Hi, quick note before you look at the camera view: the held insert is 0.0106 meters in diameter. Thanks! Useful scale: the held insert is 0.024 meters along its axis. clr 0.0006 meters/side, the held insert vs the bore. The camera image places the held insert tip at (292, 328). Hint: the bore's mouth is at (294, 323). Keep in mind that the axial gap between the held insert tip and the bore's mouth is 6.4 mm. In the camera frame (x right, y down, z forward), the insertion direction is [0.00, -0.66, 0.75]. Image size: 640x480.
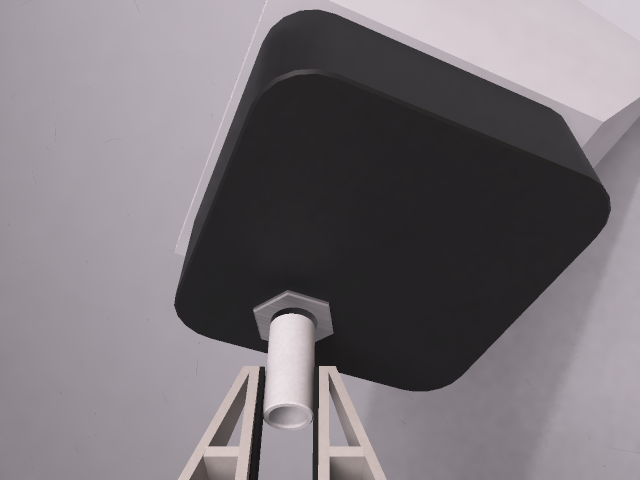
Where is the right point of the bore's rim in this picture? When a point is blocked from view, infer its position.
(317, 324)

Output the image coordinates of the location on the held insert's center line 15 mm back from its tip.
(289, 381)

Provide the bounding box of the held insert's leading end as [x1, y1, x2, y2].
[270, 313, 314, 343]

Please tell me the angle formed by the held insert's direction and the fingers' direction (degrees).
0

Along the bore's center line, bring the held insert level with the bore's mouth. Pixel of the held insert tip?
(293, 308)

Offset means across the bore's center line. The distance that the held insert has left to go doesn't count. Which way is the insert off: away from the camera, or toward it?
toward

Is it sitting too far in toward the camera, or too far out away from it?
Too far in toward the camera

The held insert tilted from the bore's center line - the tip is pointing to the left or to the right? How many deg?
0 degrees

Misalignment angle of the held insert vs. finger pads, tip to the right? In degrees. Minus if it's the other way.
0

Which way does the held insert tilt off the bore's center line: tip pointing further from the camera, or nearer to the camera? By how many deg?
0 degrees
